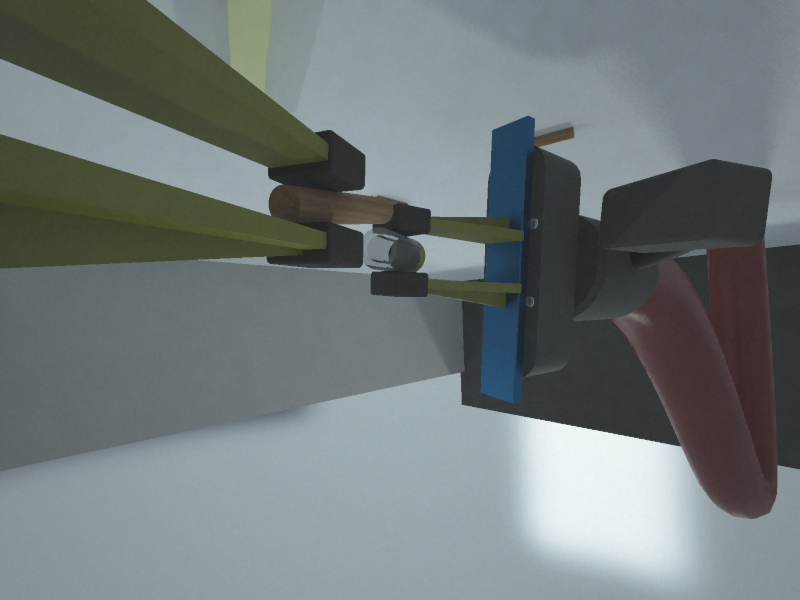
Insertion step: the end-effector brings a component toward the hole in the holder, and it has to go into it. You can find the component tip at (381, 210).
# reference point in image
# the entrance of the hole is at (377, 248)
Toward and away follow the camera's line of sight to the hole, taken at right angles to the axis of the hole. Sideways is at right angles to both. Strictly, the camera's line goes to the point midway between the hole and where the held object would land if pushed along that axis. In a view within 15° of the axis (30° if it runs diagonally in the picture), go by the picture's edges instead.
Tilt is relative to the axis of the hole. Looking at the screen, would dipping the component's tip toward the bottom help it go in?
Yes

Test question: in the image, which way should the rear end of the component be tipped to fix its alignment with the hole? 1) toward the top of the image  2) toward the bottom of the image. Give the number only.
1

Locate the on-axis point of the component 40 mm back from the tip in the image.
(301, 206)

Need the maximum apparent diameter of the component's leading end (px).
26 px

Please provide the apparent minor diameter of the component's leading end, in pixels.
23 px

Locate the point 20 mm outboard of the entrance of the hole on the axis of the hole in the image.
(345, 240)

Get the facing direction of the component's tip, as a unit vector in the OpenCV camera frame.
[0.39, -0.20, 0.90]

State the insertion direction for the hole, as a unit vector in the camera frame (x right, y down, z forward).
[0.39, -0.02, 0.92]

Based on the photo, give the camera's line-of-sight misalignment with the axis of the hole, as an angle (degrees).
27 degrees

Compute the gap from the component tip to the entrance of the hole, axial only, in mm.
3 mm

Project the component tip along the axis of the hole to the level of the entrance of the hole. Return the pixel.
(385, 212)
